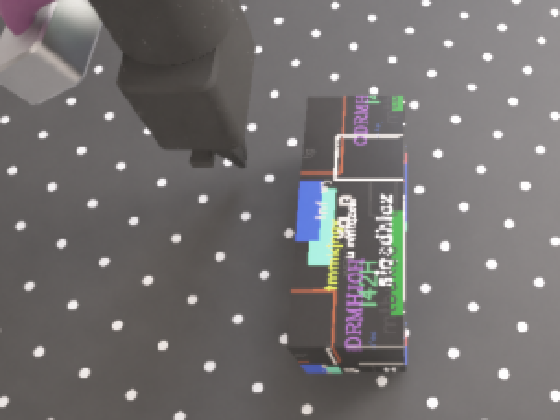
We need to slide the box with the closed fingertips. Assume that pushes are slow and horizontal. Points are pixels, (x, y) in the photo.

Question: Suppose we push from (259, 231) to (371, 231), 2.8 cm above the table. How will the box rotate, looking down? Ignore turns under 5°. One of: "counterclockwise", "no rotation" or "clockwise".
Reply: no rotation
